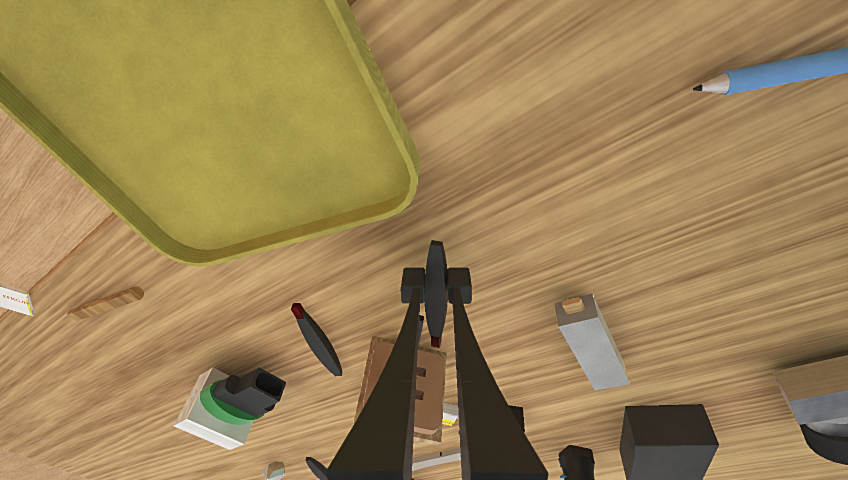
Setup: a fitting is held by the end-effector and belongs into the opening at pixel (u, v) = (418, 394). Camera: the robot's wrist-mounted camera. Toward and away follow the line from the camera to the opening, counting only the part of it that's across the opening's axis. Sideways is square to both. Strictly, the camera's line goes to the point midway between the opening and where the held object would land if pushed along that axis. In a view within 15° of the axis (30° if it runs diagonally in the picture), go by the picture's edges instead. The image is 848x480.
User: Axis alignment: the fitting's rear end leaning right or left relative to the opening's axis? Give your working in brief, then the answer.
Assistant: Leading end at (436, 344)
50 mm back along its center line: (436, 278)
If it were straight, that would be at (468, 284)
The difference has a component of 30.7 px left
At about 2.26 px/mm, that's 30.7 / 2.26 = 13.6 mm
Its rear end leans asin(13.6 / 50) = 16° that way, so its leading end points right
So: left

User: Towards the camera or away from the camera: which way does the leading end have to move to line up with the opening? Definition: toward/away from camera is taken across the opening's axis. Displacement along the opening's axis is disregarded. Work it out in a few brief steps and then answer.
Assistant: Leading end at (436, 344), opening at (418, 394)
Gap along the axis ≈ 26.5 mm
Pushed straight in, it lands at (423, 369)
Its miss has a component of 23.8 px away from the camera
Scale that way ≈ 1.62 px/mm
Offset = 23.8 / 1.62 = 14.7 mm
So: towards

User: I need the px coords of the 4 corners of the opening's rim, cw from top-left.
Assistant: (414, 389), (424, 391), (423, 400), (413, 398)
